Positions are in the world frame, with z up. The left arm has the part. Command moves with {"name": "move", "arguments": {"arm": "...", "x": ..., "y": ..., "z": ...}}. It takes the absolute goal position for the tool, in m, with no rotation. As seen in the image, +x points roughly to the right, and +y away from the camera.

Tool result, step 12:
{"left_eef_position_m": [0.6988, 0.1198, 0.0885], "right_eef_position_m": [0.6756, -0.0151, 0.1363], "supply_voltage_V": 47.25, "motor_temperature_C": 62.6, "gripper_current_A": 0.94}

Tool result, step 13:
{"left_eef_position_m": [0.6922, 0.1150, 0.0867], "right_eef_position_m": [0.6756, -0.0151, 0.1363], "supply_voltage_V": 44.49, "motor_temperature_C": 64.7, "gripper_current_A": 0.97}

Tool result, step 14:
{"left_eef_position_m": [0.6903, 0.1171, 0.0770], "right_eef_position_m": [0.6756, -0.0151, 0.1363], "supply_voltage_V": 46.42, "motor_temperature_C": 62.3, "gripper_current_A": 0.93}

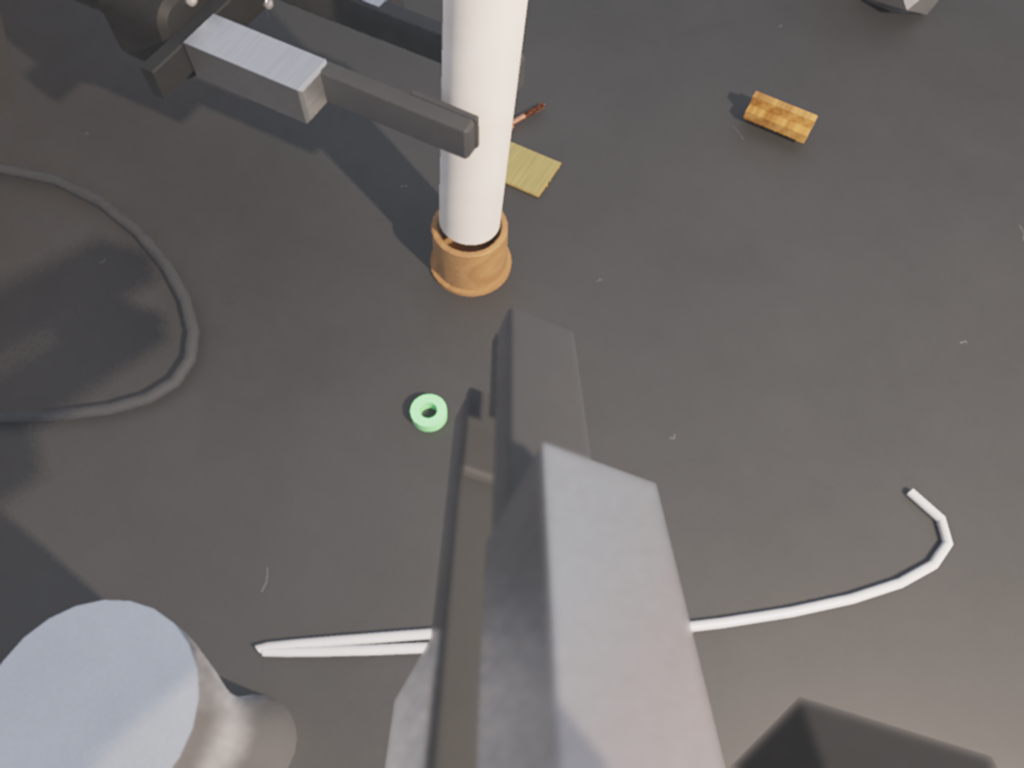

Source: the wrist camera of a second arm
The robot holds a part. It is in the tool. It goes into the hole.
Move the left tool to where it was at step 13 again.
{"name": "move", "arguments": {"arm": "left", "x": 0.6922, "y": 0.1150, "z": 0.0867}}
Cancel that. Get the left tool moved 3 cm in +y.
{"name": "move", "arguments": {"arm": "left", "x": 0.6903, "y": 0.1471, "z": 0.0770}}
